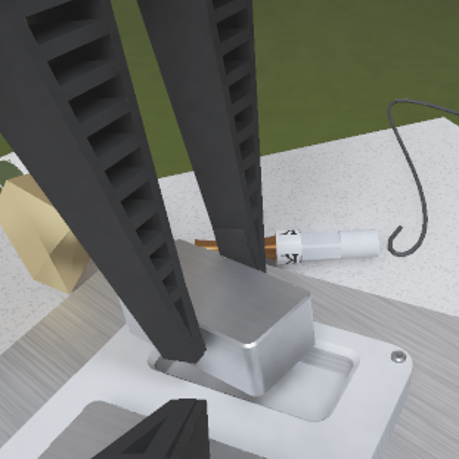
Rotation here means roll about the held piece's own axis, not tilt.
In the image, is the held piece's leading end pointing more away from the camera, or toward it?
away

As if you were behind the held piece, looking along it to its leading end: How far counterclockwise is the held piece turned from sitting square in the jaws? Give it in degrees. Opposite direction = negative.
-13.9
